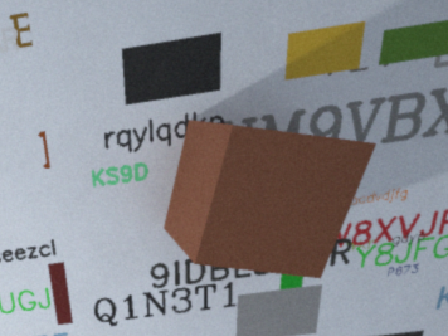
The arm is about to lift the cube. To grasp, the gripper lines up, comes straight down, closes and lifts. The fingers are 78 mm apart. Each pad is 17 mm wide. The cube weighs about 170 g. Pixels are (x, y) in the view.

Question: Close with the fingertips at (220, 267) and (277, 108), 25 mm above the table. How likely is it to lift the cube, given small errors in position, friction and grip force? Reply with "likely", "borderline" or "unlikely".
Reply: likely
